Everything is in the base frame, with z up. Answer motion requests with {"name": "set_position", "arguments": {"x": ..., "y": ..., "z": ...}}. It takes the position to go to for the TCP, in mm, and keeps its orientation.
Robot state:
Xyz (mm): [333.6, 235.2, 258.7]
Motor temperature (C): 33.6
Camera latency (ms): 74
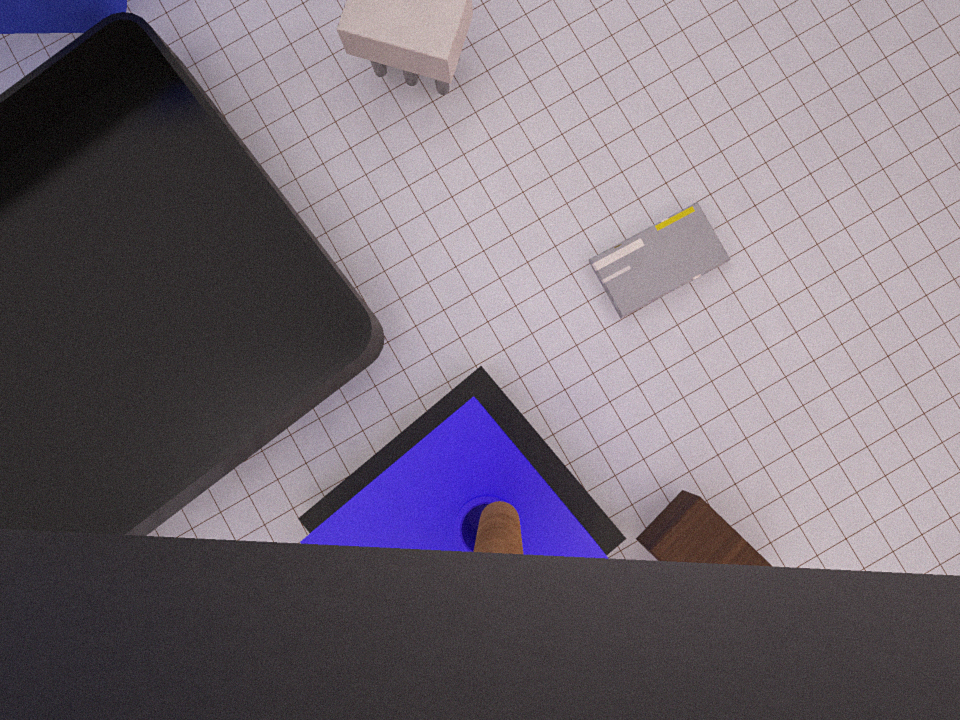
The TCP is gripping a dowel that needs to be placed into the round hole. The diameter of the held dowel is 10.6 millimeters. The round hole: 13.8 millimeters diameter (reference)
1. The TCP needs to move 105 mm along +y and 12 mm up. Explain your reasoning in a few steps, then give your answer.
Now at [333.6, 235.2, 258.7]
Move by [0.0, 105.0, 12.0]
x: 333.6 + 0.0 = 333.6
y: 235.2 + 105.0 = 340.2
z: 258.7 + 12.0 = 270.7
Final answer: {"name": "set_position", "arguments": {"x": 333.6, "y": 340.2, "z": 270.7}}
